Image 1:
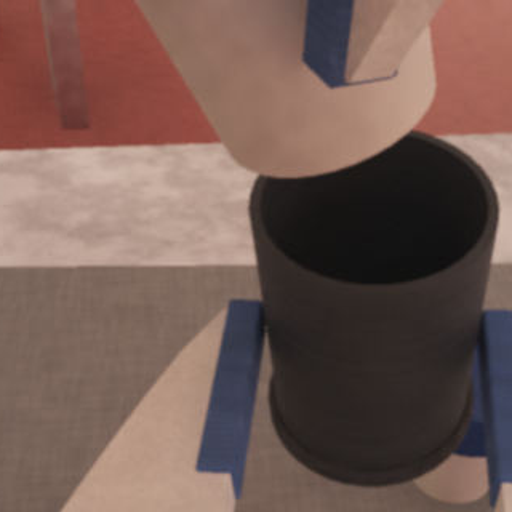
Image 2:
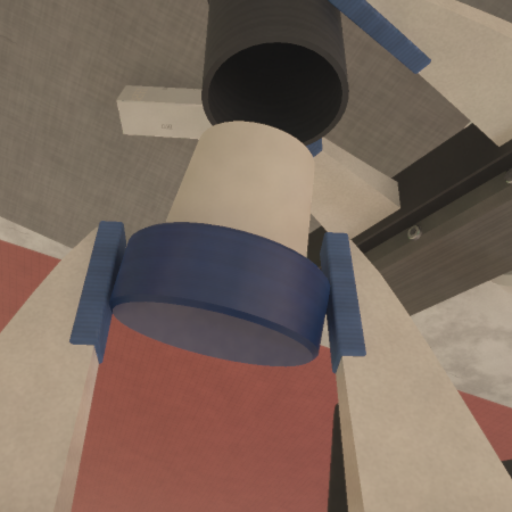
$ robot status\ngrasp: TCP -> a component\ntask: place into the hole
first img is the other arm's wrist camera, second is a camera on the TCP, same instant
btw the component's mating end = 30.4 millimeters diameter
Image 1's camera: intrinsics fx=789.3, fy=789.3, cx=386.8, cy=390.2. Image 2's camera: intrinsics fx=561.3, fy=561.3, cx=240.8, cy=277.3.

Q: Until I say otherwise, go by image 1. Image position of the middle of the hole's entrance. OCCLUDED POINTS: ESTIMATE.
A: (374, 201)

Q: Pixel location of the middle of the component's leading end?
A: (328, 106)

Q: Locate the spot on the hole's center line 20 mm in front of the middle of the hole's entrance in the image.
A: (376, 64)

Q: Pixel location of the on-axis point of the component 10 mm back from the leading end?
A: (300, 27)

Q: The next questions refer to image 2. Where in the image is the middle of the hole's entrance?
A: (274, 100)

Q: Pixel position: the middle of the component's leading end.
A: (256, 158)

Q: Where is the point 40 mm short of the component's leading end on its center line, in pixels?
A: (214, 328)

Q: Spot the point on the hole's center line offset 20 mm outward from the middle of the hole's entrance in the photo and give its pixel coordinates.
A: (275, 166)

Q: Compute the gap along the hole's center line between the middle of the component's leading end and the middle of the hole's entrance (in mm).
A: 13.9 mm

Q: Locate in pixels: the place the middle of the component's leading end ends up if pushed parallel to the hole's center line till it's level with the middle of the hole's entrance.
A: (256, 114)

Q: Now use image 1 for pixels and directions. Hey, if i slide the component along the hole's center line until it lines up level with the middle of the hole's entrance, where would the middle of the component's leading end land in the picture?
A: (331, 196)

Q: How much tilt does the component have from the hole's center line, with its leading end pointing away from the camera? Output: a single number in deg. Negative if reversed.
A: -3

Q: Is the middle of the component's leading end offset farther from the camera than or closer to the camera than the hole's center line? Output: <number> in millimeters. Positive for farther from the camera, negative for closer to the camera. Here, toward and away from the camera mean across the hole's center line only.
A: 1.0

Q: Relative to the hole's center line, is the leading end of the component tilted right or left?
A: right
